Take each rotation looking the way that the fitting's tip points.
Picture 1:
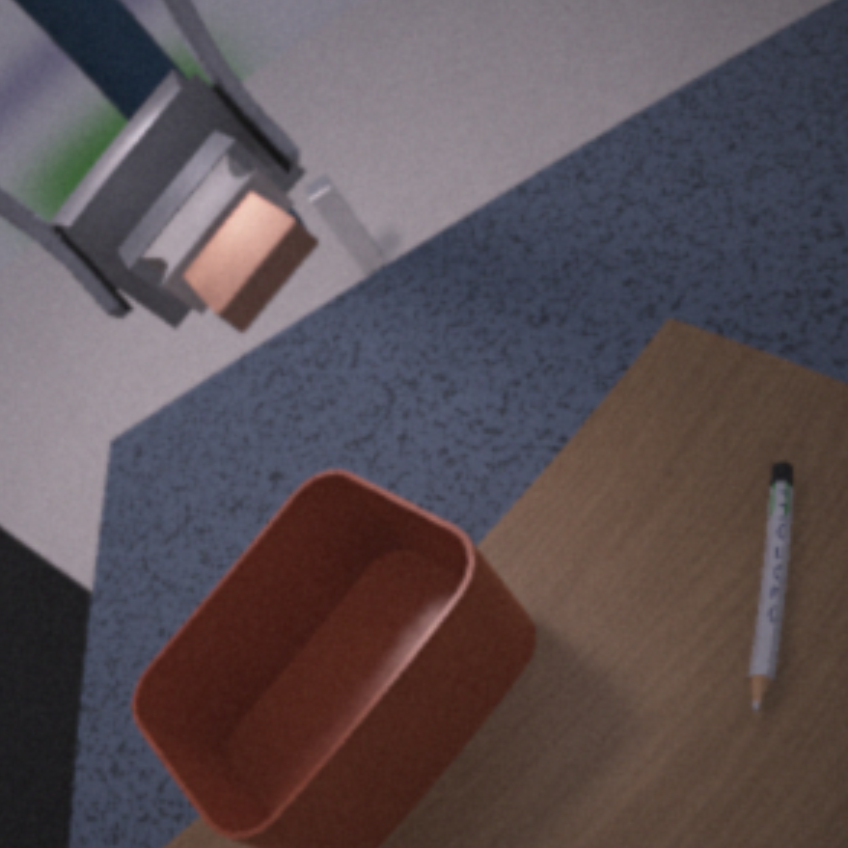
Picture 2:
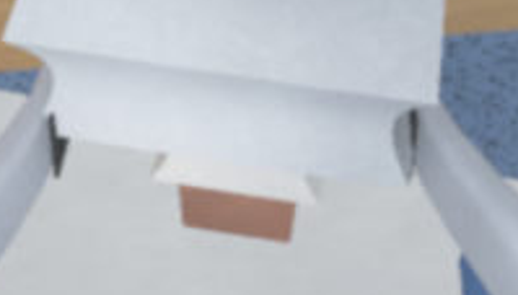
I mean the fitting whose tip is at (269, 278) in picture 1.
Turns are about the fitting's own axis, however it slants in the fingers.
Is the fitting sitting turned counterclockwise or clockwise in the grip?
Clockwise
